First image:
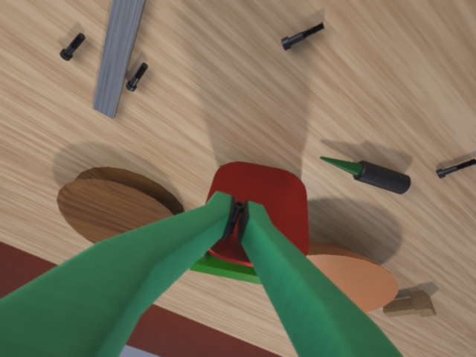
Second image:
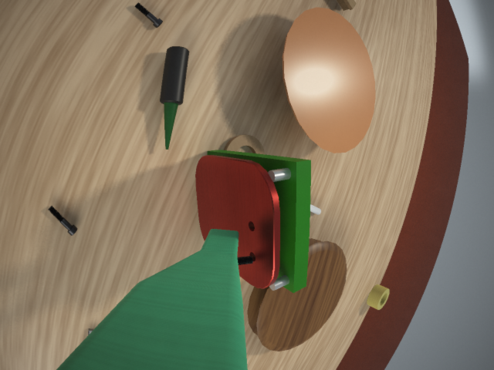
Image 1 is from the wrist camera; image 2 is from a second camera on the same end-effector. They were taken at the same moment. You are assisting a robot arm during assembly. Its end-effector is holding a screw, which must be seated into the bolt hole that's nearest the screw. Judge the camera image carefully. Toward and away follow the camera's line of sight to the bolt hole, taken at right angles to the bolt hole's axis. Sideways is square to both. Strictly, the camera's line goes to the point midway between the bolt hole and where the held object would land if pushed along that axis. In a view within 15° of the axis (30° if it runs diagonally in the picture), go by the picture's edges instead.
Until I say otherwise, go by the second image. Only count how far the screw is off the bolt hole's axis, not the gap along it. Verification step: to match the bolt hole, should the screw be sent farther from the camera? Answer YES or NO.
YES
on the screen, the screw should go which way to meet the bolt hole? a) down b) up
b
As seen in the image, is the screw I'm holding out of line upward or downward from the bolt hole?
downward
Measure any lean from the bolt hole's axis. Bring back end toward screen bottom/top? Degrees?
Toward screen bottom, 12°
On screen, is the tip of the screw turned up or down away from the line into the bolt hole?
down
